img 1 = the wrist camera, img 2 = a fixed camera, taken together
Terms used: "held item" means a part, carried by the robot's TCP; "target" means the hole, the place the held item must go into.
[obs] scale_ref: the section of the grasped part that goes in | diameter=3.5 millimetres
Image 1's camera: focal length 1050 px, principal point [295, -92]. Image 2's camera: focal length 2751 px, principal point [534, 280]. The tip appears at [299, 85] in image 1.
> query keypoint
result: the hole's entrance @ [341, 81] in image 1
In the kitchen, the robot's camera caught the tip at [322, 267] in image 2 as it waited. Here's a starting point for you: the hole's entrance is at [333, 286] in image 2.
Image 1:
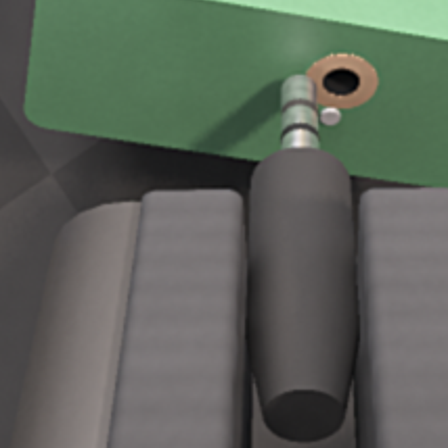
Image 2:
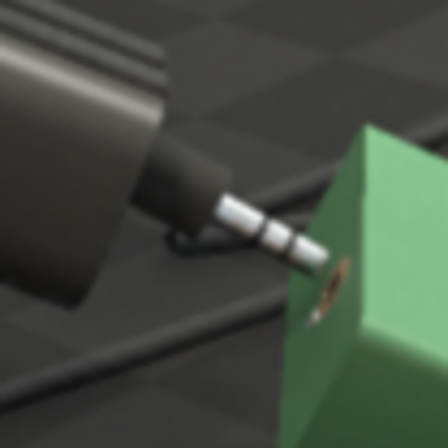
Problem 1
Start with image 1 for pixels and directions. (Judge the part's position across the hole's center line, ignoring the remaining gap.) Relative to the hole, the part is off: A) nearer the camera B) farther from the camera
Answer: A
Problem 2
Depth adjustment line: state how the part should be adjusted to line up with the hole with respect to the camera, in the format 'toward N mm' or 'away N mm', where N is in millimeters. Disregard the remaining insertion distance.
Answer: away 0.8 mm
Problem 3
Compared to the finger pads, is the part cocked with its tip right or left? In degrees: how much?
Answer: 0°
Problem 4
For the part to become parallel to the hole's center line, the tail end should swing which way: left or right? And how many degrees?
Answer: 0°
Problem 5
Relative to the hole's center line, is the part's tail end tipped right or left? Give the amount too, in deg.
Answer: 0°
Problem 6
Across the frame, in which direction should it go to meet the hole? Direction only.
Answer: right
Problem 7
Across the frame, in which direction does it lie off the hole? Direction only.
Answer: left
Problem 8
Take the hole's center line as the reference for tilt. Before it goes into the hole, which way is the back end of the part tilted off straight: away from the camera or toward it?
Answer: The back end is tilted 5° toward the camera.
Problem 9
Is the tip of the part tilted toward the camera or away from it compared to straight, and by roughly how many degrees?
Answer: Away from the camera, 5°
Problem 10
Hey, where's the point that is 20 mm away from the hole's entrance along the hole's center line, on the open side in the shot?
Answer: [350, 243]
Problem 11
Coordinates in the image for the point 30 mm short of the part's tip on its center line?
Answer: [302, 336]
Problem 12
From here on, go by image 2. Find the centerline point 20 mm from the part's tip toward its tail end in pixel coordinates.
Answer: [164, 178]
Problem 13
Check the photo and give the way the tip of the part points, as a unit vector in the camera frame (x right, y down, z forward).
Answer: [0.84, 0.48, 0.26]
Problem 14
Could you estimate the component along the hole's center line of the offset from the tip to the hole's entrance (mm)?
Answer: 1.3 mm
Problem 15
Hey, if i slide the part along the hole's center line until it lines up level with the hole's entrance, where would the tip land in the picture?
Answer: [333, 271]
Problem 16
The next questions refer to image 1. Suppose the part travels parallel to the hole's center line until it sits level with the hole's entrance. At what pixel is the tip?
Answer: [299, 77]
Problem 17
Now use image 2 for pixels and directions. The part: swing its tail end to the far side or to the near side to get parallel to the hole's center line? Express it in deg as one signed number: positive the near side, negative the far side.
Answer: -1
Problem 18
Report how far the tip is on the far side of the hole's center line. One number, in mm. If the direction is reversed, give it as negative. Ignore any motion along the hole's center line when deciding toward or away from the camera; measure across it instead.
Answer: 4.0
